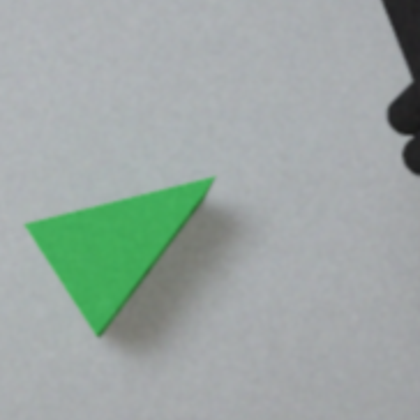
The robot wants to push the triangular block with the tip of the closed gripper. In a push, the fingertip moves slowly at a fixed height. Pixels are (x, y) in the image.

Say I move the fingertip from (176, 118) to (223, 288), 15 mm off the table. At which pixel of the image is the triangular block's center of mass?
(113, 252)

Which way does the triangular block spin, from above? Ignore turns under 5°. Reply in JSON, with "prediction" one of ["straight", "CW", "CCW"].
{"prediction": "CW"}
